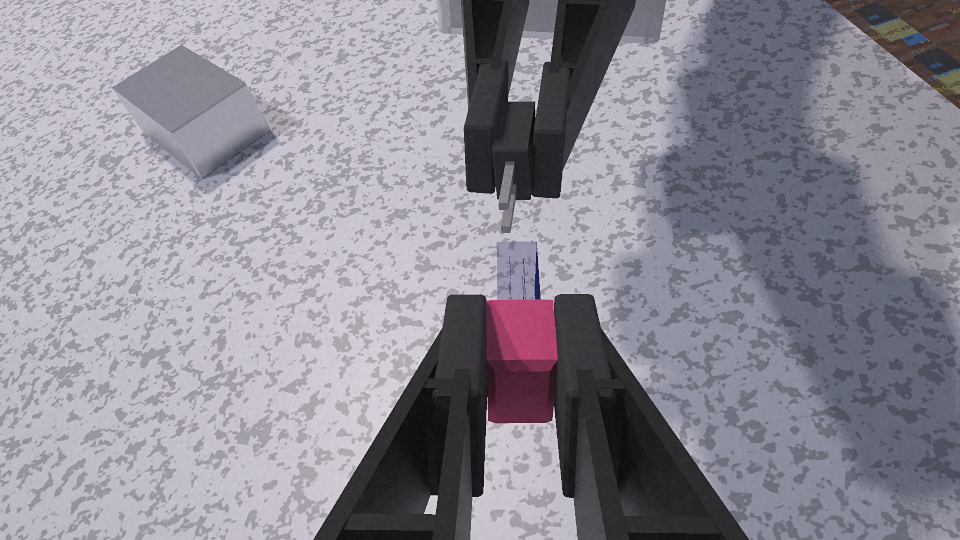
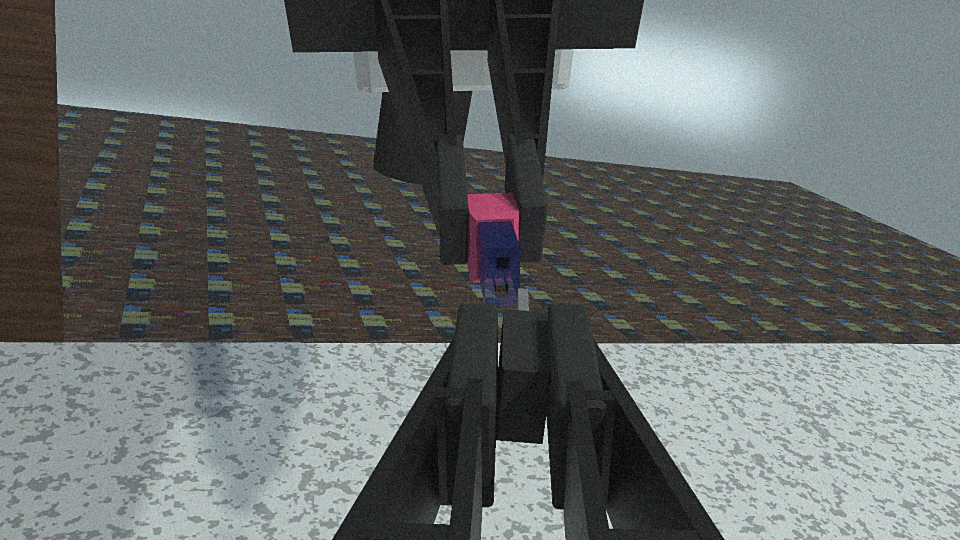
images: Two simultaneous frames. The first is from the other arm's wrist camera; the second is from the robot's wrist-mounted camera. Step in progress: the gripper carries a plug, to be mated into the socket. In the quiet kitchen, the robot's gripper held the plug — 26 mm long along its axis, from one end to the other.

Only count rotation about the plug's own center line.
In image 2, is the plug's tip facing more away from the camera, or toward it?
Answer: away

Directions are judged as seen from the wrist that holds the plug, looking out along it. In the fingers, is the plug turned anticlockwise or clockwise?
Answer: clockwise
